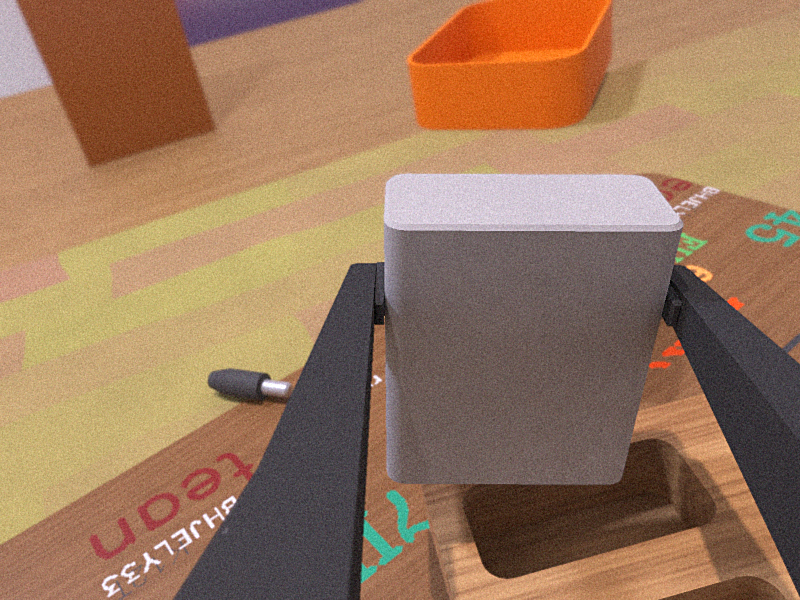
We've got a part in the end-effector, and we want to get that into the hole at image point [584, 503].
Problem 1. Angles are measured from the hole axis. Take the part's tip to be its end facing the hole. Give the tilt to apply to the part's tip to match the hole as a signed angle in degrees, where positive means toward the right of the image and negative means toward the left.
+9°
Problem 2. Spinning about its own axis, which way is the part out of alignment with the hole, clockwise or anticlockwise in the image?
It's out clockwise.
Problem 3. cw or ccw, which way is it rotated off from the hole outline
cw
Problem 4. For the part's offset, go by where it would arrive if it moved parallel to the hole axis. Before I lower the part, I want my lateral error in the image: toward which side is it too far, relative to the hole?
The left.
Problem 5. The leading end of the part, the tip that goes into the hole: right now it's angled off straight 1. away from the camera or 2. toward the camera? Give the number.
2
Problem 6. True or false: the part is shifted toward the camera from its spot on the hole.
False
